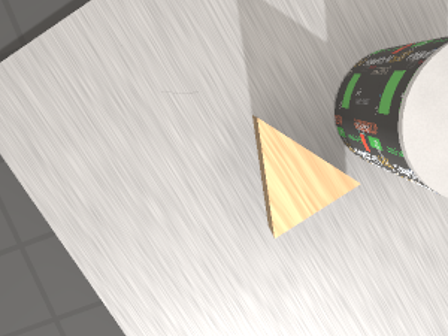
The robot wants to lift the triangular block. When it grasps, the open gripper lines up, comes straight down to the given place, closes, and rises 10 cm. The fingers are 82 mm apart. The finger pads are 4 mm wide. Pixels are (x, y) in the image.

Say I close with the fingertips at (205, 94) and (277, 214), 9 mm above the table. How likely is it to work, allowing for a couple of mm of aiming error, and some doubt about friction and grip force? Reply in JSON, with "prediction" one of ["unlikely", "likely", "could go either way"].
{"prediction": "unlikely"}
